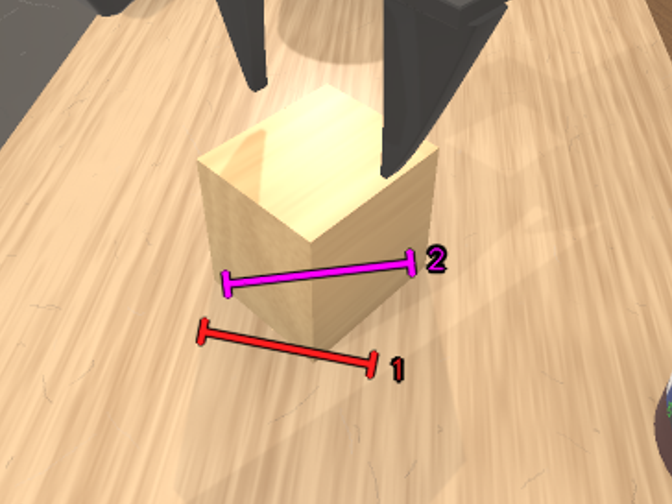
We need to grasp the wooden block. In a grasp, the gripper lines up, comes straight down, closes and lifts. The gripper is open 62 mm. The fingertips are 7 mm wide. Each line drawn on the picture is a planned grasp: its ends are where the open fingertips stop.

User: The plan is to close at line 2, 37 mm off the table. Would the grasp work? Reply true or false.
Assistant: false
